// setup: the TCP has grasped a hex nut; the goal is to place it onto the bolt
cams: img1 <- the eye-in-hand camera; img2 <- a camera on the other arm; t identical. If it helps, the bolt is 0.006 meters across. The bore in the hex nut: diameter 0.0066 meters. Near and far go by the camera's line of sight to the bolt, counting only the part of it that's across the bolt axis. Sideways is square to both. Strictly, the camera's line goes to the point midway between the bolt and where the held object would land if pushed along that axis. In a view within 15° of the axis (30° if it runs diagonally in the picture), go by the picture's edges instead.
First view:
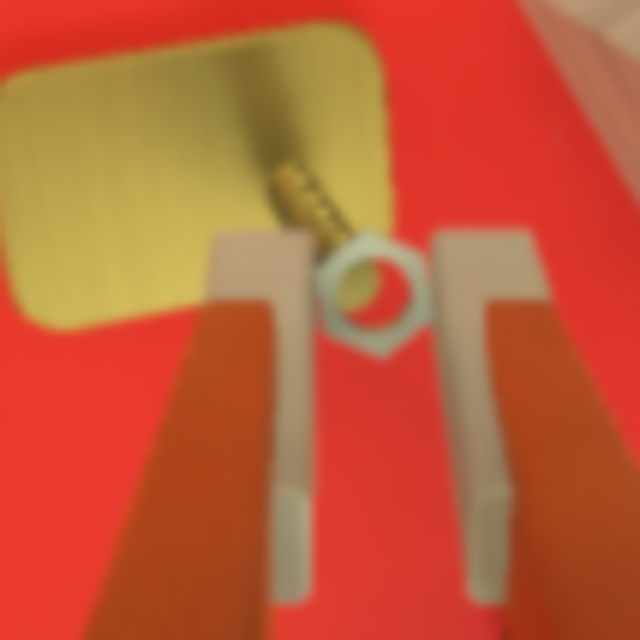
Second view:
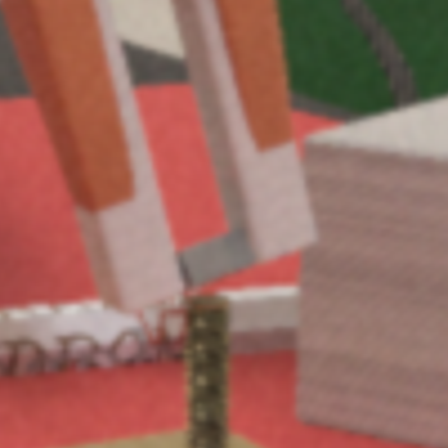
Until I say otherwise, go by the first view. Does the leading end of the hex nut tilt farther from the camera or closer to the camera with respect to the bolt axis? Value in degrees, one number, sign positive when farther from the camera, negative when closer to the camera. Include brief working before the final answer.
If it were straight, the hex nut would be seen about 31° from end-on
It's seen about 5° from end-on
Its rear end leans 31 - 5 = 26° closer to the camera, so its leading end points farther from the camera
So: 26
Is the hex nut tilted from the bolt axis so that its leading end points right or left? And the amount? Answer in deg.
Right, 2 degrees
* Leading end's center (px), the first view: (372, 289)
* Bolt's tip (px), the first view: (350, 283)
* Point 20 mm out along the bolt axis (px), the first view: (421, 394)
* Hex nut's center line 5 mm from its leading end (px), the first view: (374, 294)
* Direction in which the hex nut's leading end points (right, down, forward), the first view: [0.00, 0.01, 1.00]
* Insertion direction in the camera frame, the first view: [-0.26, -0.35, 0.90]
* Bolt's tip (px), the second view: (208, 298)
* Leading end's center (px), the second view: (217, 280)
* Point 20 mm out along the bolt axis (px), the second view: (209, 141)
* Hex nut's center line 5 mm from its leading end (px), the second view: (203, 243)
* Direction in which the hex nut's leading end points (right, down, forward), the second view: [0.36, 0.93, 0.09]
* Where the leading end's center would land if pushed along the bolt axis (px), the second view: (217, 297)
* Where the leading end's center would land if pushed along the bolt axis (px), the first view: (365, 279)
